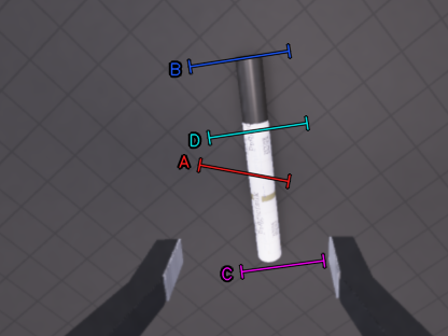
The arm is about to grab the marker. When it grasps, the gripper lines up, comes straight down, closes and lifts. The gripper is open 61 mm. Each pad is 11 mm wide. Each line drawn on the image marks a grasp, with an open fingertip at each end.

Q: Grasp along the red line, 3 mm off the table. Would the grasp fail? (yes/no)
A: no
